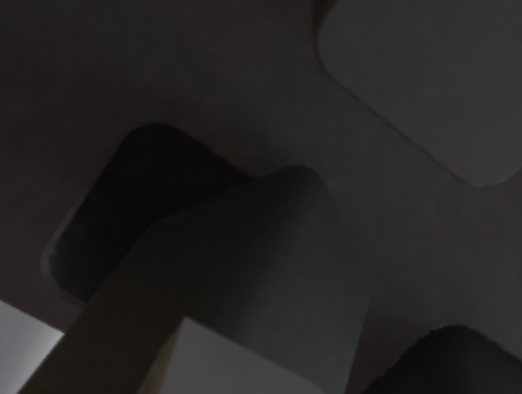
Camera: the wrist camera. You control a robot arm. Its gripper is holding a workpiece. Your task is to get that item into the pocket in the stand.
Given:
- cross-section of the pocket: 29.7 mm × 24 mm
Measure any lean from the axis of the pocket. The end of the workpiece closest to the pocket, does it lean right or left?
It leans right.
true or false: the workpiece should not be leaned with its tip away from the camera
true
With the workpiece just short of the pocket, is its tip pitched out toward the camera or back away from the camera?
Back away from the camera
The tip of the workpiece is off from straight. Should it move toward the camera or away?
toward
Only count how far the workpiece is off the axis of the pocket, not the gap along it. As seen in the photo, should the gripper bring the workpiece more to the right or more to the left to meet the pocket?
It should bring it more to the left.
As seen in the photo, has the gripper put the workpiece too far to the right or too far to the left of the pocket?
It has put it too far to the right.
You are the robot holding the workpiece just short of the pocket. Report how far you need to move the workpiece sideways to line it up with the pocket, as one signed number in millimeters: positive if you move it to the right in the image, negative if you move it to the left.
-12 mm
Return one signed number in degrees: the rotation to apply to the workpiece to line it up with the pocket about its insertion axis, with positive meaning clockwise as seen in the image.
-26
